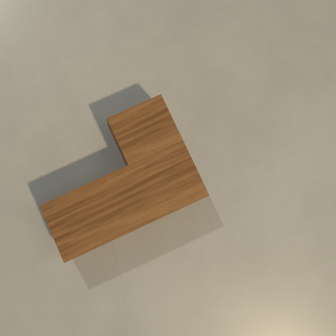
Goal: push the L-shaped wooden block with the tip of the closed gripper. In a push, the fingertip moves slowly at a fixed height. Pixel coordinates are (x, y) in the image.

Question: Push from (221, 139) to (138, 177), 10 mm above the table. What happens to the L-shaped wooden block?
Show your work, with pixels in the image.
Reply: In the image, it goes mostly left.
The center of mass is at (129, 182).
The push's line passes through the center of mass.
Pushing left, through the center of mass, slides it with almost no turn.
Answer: It slides along with almost no turn.
